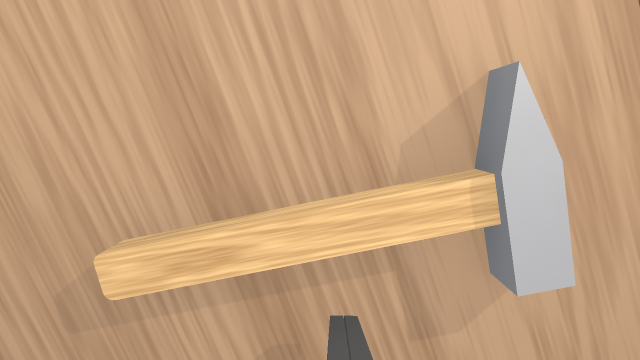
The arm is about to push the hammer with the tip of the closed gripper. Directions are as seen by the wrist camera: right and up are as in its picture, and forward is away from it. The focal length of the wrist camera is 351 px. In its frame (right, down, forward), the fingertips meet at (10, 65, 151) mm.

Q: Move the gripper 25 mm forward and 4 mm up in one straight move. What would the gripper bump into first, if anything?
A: The table
